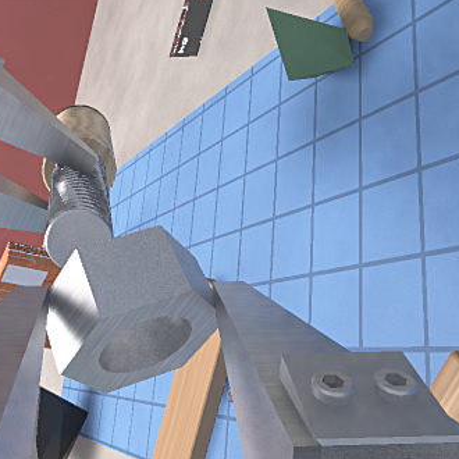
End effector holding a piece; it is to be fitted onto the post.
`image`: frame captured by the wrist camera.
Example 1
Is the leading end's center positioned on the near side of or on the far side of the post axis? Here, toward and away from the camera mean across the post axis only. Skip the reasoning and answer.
Near side

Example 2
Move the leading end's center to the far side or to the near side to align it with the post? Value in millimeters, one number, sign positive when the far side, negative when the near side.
5.7

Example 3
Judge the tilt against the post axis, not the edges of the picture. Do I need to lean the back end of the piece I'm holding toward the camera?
Yes.

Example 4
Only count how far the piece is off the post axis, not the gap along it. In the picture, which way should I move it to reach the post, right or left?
left

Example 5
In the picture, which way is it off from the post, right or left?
right

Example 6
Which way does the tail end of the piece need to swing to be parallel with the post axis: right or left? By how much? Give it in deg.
Left, 15°

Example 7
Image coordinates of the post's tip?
(79, 241)

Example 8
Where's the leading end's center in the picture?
(119, 279)

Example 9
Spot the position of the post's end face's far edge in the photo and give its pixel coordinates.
(81, 271)

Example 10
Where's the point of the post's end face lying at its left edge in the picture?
(46, 244)

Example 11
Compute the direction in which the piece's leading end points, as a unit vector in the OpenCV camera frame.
[-0.33, -0.66, 0.68]

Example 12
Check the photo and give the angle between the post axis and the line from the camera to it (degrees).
25°

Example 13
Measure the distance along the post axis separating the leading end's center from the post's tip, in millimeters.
33.7 mm

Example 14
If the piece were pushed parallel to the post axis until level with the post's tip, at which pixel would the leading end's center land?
(112, 220)

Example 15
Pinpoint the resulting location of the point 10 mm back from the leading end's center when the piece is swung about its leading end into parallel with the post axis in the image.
(122, 301)

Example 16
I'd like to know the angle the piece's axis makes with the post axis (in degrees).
32°
